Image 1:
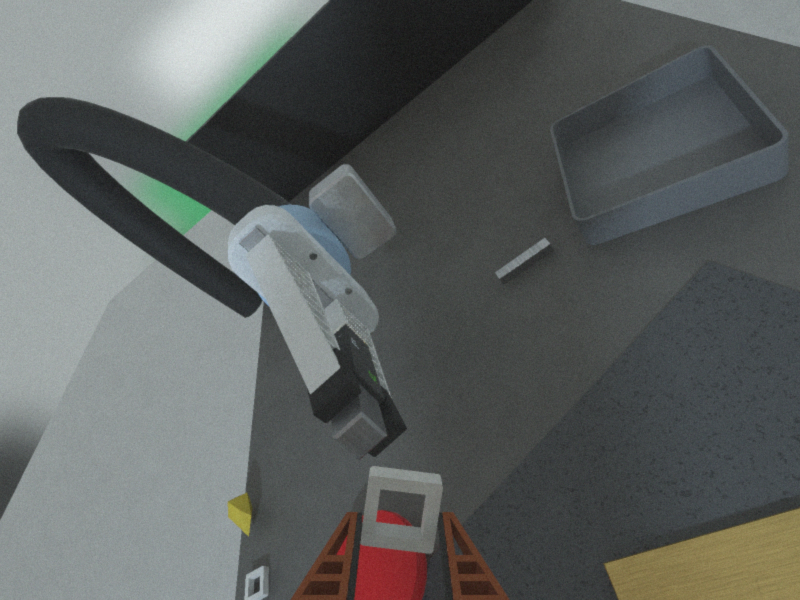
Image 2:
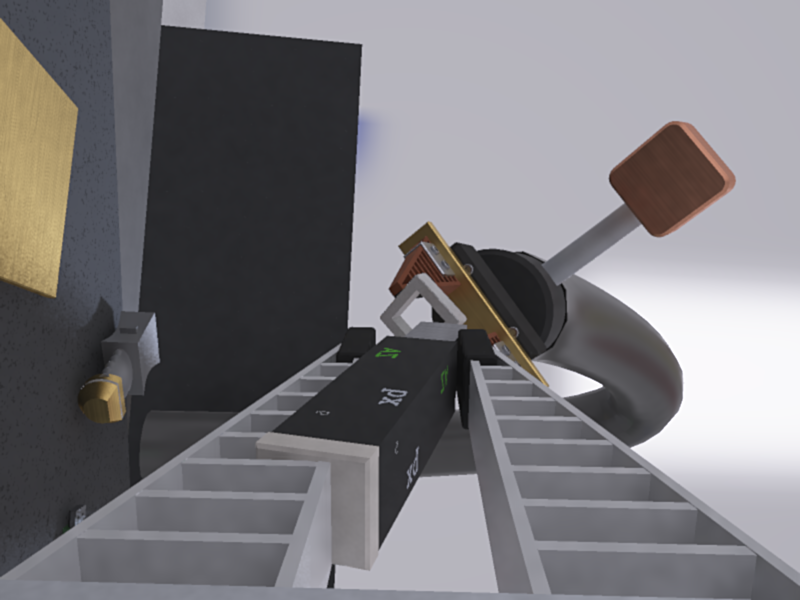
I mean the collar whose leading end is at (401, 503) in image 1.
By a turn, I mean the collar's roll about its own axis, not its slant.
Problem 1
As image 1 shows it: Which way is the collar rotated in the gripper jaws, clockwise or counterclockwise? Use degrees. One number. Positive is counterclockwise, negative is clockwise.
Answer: -8
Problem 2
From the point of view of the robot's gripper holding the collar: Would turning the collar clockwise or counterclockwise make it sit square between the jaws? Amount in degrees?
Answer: 8° counterclockwise
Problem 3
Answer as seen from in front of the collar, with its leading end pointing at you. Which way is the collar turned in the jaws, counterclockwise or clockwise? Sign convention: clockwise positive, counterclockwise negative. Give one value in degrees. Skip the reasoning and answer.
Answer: -8
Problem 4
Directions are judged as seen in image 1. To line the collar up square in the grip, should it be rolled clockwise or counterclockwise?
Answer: counterclockwise
